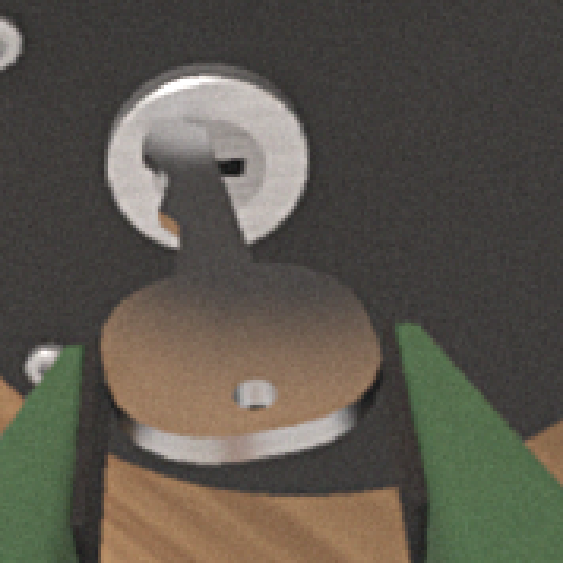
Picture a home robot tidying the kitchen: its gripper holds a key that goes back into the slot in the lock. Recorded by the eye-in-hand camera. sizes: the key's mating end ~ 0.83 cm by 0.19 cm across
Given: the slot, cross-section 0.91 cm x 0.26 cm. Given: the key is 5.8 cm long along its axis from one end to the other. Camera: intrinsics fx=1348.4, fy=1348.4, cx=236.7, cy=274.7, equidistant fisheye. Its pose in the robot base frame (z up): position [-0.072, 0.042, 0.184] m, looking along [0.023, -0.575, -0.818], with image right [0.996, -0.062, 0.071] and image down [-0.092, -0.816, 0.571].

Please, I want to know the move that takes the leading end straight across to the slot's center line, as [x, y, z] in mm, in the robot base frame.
[4.6, -6.7, 0.0]

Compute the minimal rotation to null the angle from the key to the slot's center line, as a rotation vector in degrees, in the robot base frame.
[0, -7, 0]

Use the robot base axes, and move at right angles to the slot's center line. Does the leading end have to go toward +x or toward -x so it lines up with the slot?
+x

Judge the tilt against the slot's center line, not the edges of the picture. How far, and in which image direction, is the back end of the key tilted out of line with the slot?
7° to the right

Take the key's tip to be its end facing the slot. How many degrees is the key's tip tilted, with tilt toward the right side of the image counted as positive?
-7°

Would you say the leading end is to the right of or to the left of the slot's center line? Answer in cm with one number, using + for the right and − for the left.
-0.47

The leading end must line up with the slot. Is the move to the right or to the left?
right

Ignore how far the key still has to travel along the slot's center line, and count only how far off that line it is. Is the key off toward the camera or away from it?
toward

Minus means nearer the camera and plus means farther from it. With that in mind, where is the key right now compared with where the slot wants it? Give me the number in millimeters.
-6.6 mm

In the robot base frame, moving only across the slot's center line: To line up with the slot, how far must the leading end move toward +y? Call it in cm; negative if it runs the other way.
-0.67
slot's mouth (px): (208, 169)
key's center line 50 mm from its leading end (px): (248, 383)
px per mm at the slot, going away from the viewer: 6.9
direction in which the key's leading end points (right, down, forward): [-0.19, -0.56, 0.81]
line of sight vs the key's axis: 29°

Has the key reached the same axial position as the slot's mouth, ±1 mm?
yes
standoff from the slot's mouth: 0.03 cm
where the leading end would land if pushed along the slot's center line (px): (167, 126)
